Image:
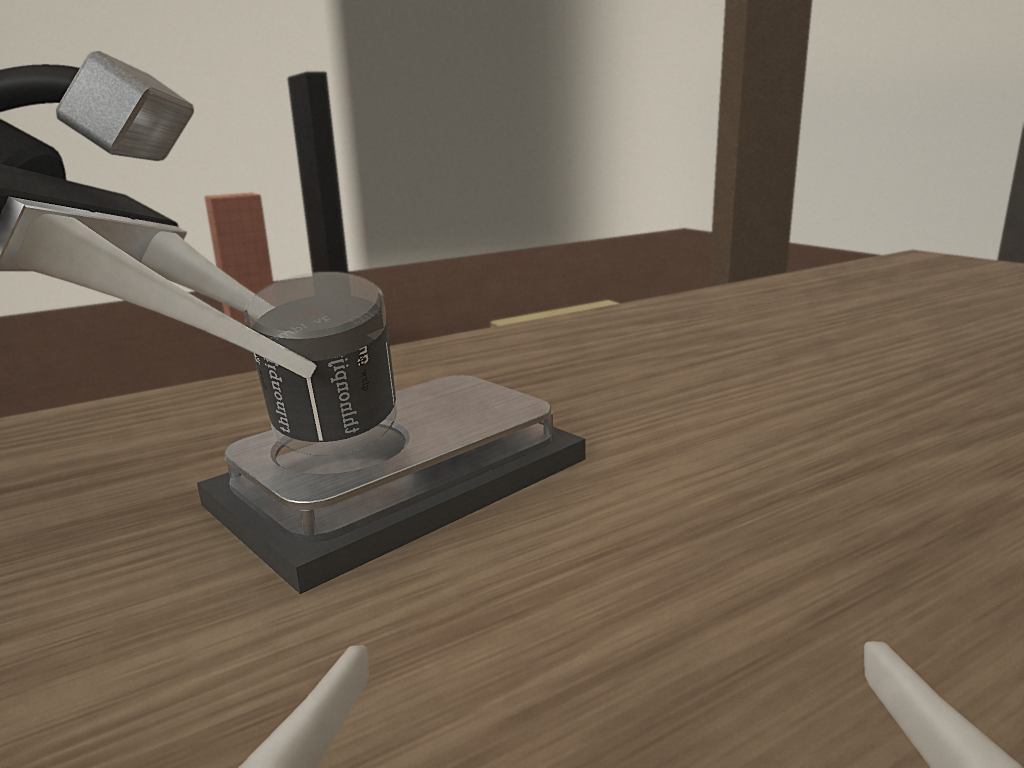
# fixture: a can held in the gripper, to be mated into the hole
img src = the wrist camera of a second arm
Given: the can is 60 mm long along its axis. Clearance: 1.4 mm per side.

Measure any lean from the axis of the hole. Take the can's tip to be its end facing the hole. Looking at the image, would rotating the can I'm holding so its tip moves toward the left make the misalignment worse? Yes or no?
No
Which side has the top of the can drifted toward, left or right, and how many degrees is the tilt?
Left, 3°
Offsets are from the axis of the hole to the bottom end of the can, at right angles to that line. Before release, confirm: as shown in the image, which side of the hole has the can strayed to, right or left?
Left
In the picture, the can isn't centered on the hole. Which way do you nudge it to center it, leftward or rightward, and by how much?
Rightward, 0.9 mm
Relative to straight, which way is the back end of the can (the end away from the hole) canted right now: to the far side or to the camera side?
Camera side
